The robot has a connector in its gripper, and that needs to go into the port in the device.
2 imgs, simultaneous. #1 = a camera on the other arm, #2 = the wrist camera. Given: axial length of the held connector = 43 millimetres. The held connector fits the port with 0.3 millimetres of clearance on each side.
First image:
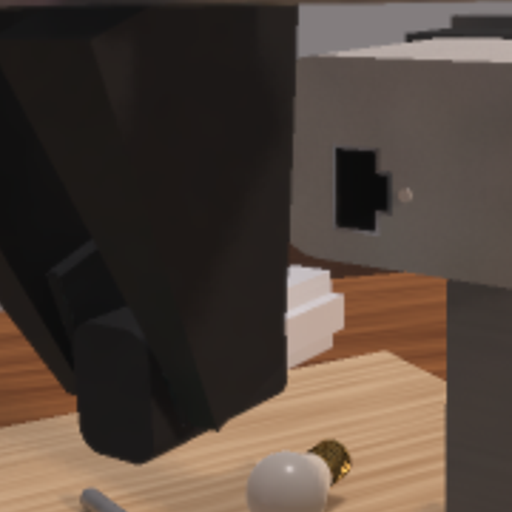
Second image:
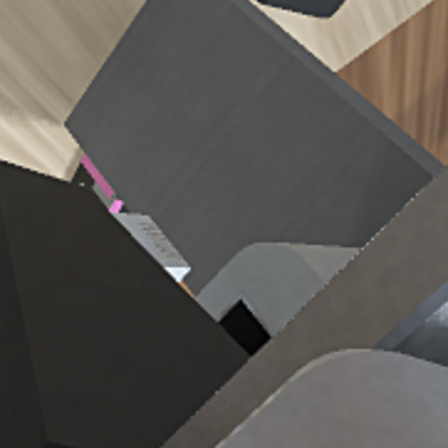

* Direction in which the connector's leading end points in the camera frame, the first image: [0.58, -0.19, 0.79]
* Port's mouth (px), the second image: [250, 344]
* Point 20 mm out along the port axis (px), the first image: [277, 214]
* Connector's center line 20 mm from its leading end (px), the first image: [229, 342]
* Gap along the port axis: 0.89 cm
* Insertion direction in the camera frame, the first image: [0.58, -0.19, 0.79]
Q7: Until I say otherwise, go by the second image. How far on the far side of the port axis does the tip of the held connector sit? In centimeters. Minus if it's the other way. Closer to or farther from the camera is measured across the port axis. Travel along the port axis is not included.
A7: 0.94
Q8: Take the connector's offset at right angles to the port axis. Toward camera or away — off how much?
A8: 9.4 mm away from the camera.
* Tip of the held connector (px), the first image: [313, 305]
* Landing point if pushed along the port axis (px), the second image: [195, 258]
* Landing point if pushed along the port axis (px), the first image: [346, 291]
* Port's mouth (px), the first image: [355, 189]
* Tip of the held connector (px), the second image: [157, 256]
